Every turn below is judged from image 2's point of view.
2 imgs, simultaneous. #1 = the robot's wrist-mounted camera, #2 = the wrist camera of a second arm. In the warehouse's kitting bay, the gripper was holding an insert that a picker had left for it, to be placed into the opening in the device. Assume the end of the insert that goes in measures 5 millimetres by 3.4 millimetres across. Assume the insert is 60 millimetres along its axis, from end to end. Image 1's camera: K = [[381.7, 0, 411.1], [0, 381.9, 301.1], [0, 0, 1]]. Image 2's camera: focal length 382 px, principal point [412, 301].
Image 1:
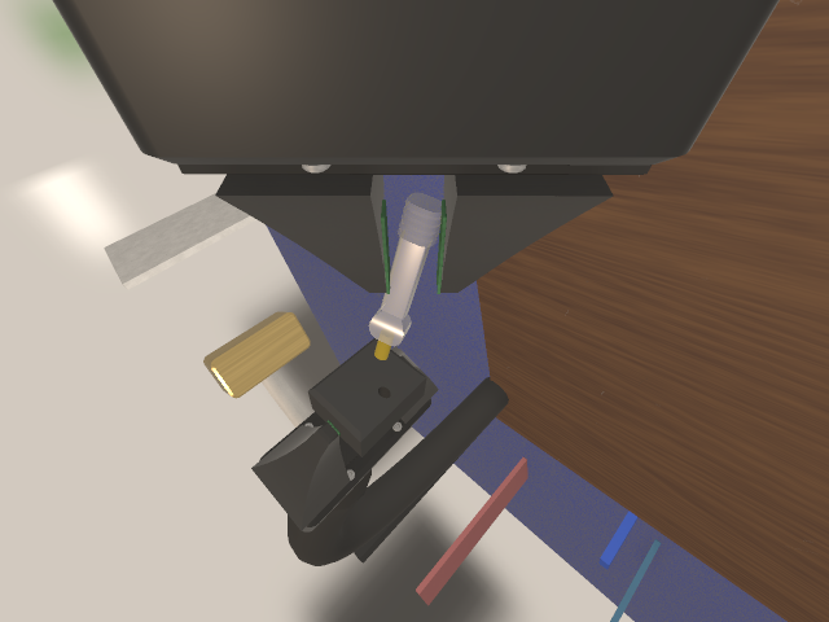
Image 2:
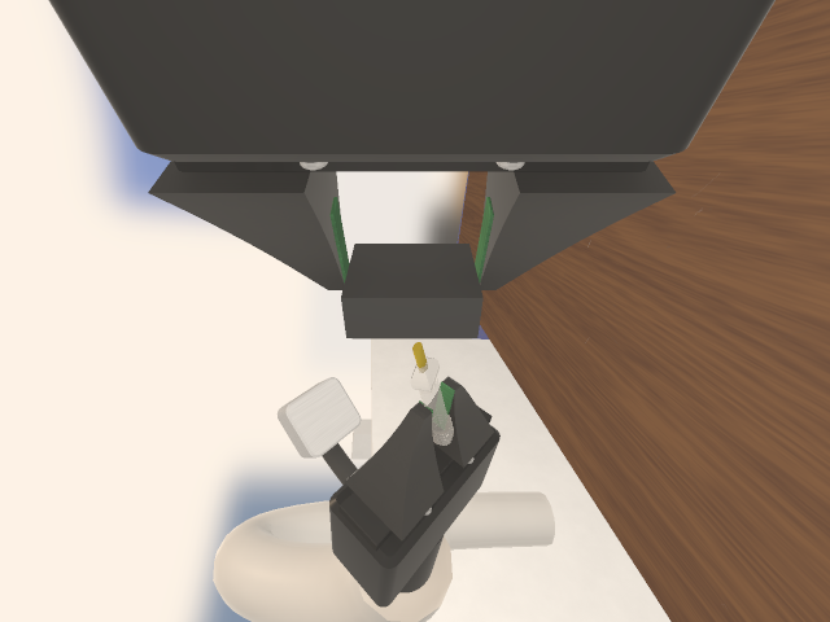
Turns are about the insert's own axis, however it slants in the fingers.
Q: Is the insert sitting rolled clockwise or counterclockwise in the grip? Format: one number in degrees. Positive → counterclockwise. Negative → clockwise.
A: 20

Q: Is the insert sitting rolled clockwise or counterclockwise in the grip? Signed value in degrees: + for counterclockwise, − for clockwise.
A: 20
